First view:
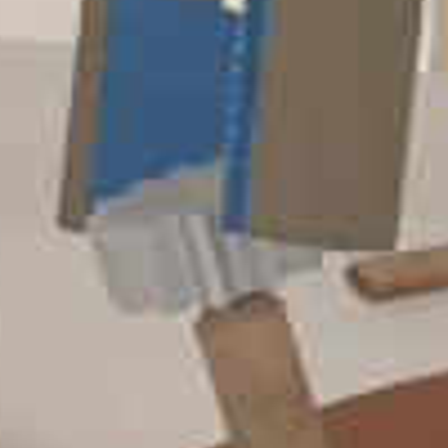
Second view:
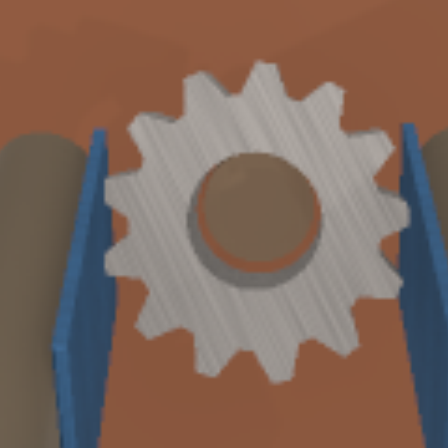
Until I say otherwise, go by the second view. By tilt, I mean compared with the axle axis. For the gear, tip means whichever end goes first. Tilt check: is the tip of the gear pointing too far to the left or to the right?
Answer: right
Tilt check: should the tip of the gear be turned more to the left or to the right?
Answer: left
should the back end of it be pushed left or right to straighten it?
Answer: right
